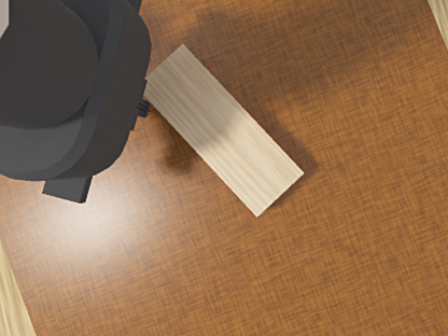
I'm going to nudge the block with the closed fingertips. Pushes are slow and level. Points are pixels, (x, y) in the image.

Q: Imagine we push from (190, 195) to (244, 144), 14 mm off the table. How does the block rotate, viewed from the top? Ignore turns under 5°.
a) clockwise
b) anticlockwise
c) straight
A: b
